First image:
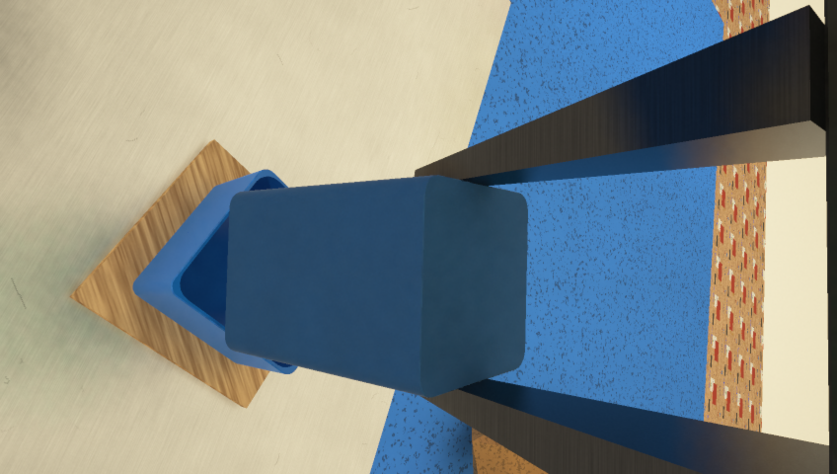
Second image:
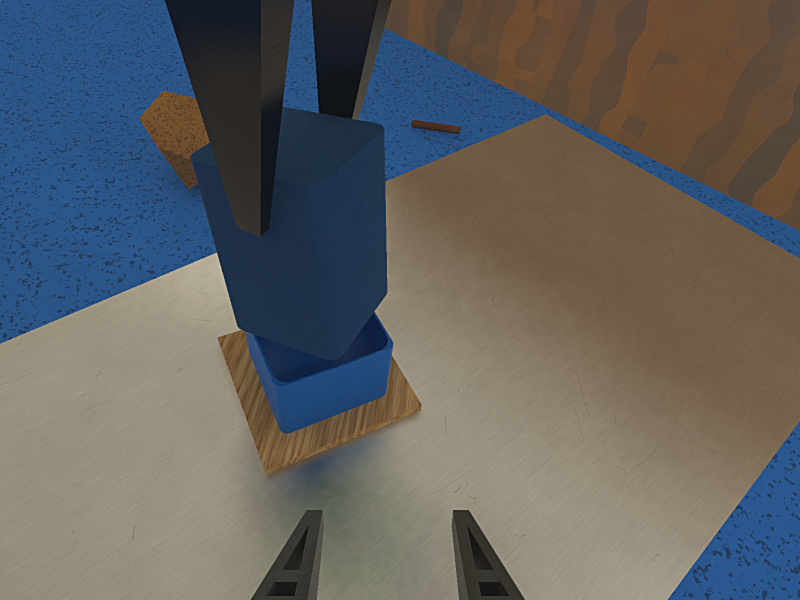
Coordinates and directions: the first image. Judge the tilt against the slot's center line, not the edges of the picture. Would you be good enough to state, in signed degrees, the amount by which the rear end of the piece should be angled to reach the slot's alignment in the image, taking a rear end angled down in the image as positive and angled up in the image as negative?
-4°
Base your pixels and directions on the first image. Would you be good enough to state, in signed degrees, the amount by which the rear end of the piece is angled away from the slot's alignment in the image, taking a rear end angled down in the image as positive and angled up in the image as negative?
+4°
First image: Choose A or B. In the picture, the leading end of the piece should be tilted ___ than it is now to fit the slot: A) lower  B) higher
A
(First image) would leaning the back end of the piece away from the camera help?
no
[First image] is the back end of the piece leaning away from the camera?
yes
